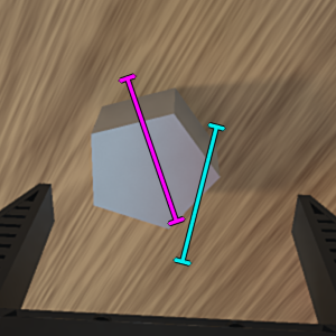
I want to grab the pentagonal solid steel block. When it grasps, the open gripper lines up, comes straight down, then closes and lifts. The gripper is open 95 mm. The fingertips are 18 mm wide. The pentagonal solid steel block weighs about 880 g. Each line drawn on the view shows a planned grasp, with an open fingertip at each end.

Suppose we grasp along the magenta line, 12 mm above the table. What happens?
It's held firmly, and lifts cleanly.
